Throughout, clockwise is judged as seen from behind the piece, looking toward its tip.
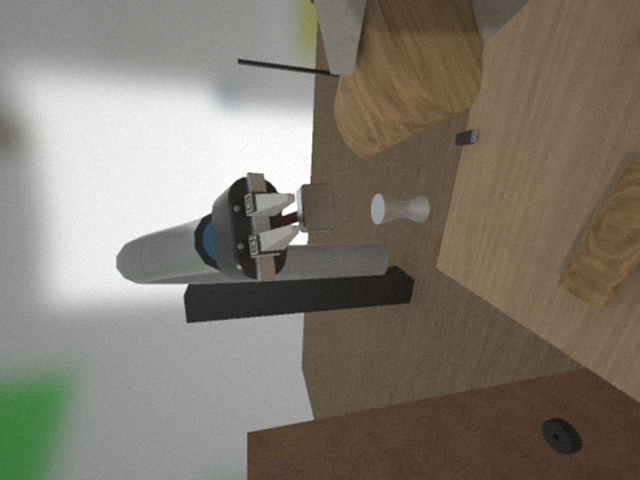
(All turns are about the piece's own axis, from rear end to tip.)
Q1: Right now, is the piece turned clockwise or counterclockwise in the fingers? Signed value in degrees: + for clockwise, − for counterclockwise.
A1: -31

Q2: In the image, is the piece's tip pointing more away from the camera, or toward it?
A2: Away
